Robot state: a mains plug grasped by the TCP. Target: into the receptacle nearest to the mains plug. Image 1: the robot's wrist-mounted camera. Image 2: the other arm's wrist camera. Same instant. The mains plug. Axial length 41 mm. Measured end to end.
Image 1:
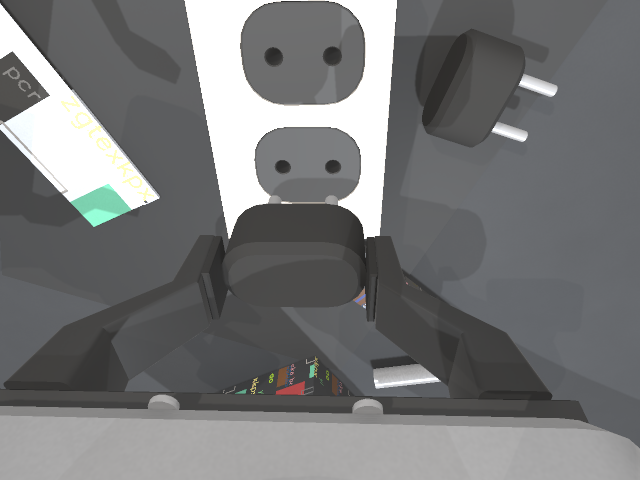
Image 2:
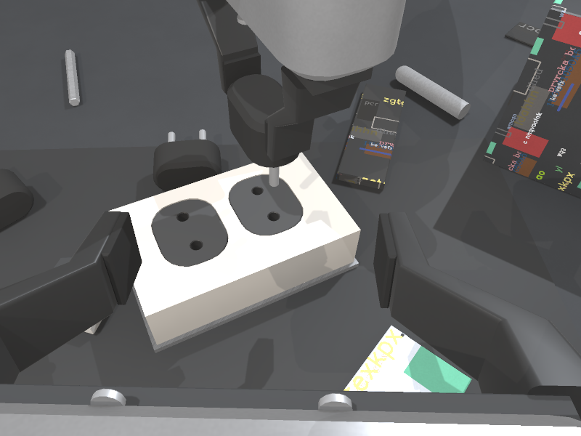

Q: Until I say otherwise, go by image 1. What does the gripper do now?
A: It's lined up and straight, so slide it straight in.

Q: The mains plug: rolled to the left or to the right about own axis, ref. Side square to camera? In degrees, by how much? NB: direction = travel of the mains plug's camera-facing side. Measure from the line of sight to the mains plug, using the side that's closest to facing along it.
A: 9 degrees left

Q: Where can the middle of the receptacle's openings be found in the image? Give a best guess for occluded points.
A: (307, 167)

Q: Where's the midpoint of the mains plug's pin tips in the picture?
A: (303, 200)

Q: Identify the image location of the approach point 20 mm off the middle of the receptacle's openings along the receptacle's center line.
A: (304, 195)

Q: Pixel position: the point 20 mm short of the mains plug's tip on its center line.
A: (298, 235)

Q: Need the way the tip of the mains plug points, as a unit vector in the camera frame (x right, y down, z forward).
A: [0.04, -0.61, 0.79]

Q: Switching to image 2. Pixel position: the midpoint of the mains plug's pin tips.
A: (265, 170)

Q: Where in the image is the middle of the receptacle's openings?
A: (265, 203)

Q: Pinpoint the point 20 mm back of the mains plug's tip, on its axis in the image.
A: (264, 137)

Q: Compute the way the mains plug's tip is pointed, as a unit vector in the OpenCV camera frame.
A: [-0.01, 0.64, 0.77]

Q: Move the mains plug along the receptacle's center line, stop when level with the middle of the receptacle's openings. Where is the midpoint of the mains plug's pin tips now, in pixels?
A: (265, 203)

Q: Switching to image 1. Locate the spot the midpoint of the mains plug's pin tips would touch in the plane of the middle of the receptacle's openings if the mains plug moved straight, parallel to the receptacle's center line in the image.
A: (307, 167)
